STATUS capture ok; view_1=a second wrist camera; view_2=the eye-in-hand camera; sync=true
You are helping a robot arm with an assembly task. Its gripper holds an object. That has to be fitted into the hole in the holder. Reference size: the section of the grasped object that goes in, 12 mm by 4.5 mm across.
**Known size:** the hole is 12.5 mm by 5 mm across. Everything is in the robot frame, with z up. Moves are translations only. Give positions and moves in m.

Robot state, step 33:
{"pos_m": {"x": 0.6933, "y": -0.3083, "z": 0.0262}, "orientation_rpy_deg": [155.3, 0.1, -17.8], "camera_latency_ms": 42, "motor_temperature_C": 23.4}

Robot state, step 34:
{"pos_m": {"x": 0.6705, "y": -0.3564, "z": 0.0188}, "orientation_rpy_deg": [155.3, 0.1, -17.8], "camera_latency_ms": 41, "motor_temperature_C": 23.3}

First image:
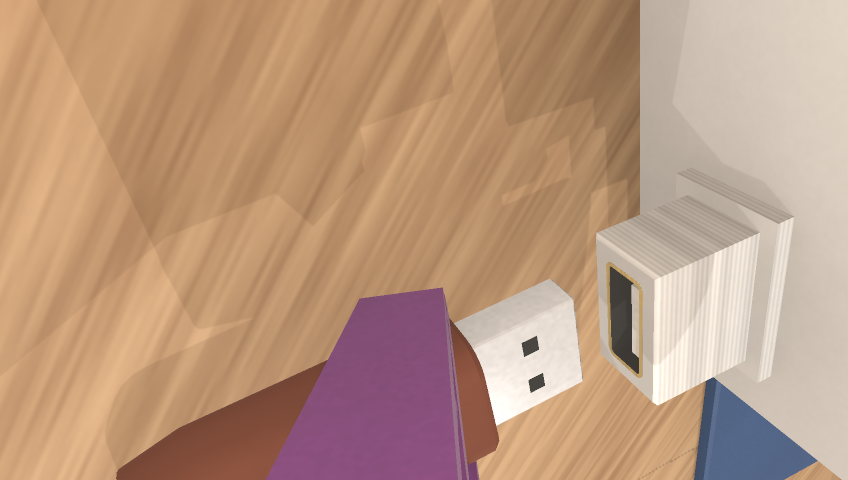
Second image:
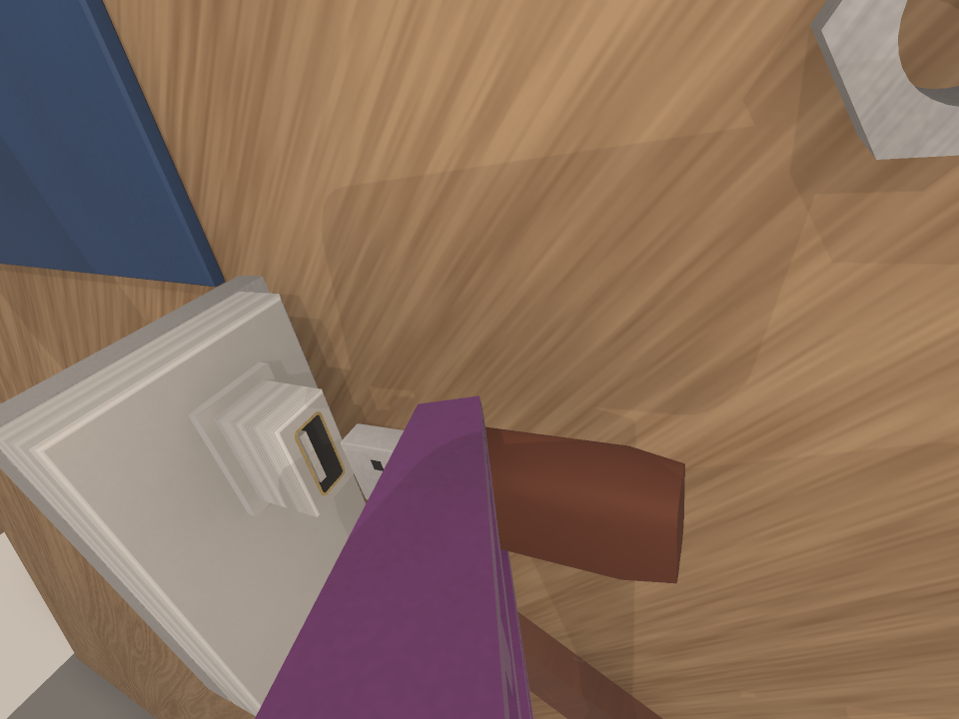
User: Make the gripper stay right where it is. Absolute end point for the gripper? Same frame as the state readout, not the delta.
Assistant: {"x": 0.6705, "y": -0.3564, "z": 0.0188}

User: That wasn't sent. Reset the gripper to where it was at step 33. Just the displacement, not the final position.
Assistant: {"x": 0.0228, "y": 0.0481, "z": 0.0074}
